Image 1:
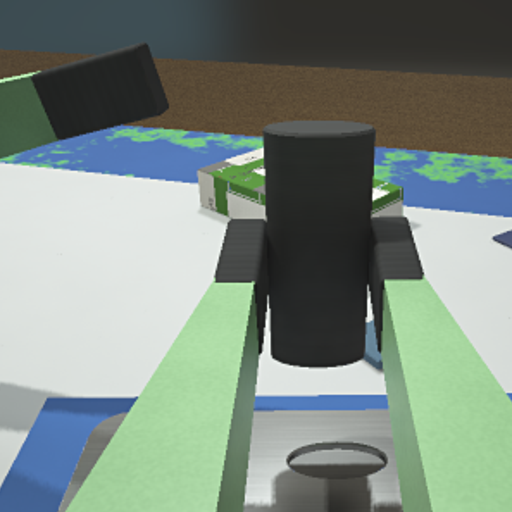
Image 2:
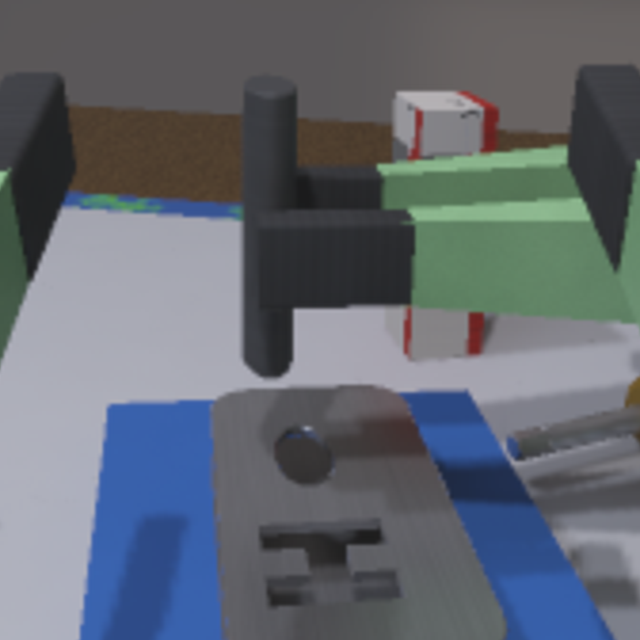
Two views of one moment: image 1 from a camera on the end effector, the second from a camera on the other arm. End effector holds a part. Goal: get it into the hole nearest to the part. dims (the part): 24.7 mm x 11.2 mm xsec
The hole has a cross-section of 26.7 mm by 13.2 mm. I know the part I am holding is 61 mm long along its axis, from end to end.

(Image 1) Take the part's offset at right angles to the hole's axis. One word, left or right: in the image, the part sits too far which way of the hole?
left
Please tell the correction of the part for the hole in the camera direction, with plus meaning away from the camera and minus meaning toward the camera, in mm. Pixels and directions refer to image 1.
-9.4 mm
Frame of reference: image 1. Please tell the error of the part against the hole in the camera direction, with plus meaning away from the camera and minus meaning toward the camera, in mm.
+9.4 mm
